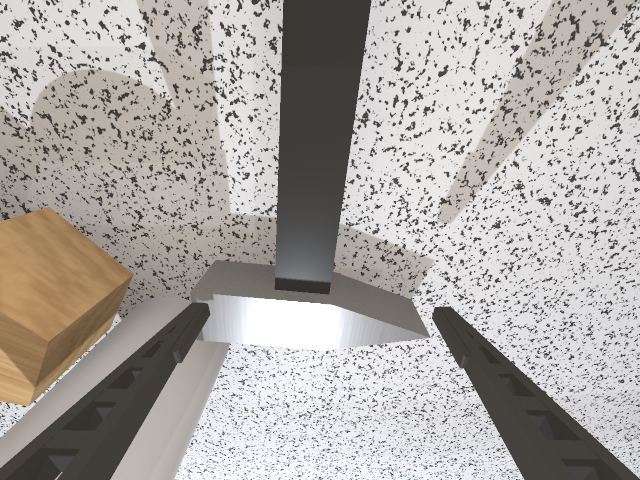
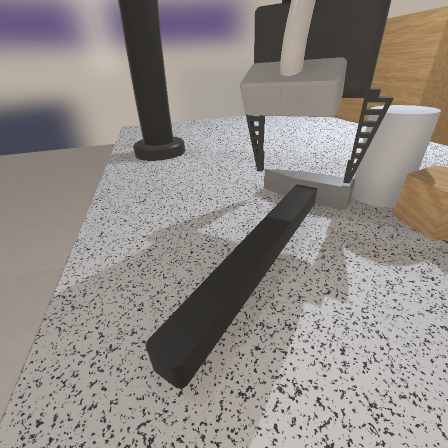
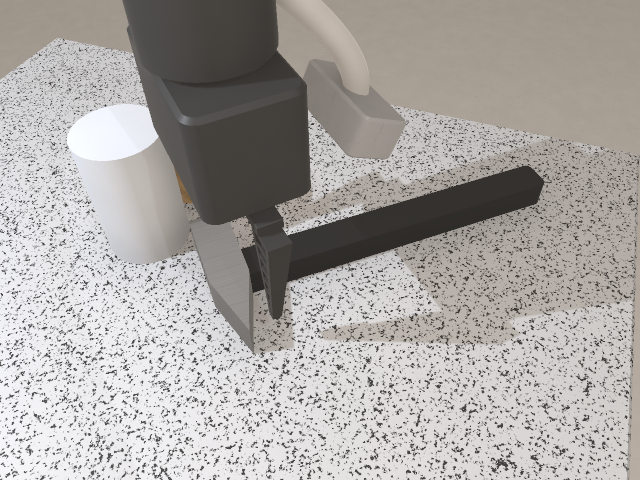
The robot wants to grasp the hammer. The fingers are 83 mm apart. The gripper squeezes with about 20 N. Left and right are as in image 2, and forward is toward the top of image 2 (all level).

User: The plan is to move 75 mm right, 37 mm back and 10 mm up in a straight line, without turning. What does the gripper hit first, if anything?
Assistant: The pentagonal block
